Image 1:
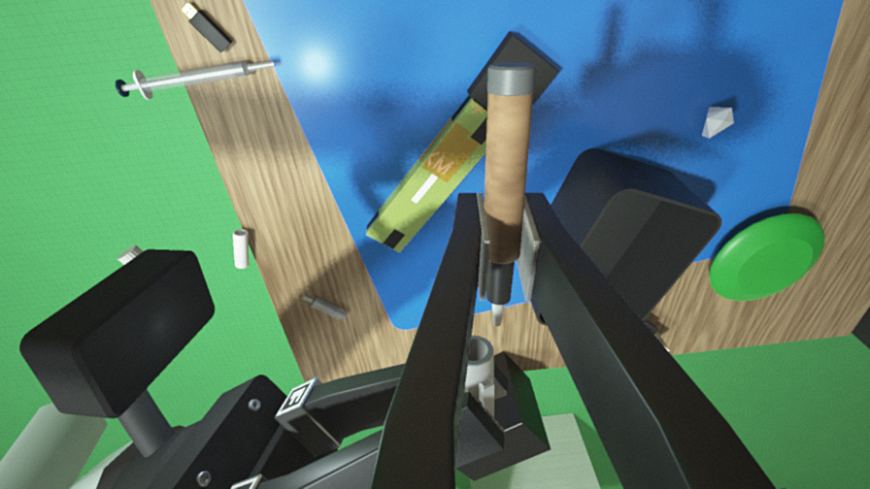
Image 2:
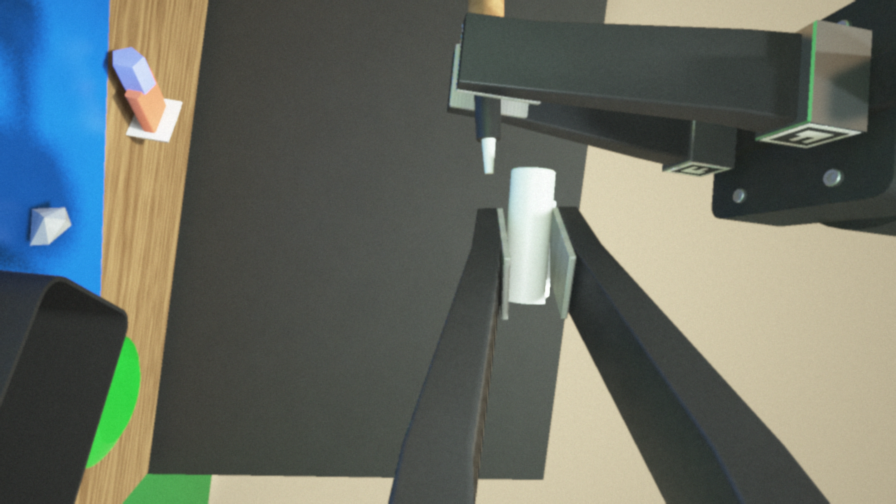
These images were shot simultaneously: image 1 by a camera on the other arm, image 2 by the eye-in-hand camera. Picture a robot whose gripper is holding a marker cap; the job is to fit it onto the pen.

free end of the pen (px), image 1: (497, 324)
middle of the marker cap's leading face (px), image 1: (473, 349)
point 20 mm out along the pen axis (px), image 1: (494, 371)
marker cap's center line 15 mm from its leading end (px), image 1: (474, 383)
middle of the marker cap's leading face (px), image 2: (533, 170)
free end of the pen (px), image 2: (489, 173)
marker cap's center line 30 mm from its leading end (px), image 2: (524, 279)
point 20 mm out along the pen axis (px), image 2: (490, 242)
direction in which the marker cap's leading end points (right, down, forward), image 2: [0.08, -1.00, -0.01]
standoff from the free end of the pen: 0.7 mm
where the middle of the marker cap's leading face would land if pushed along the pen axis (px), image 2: (533, 168)
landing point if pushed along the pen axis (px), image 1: (473, 347)
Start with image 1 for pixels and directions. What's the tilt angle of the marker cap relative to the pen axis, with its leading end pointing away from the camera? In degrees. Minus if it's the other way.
-5.4
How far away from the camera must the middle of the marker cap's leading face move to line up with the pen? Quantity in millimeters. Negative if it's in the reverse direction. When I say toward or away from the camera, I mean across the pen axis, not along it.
11.5
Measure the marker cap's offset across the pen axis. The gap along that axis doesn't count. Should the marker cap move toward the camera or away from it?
away
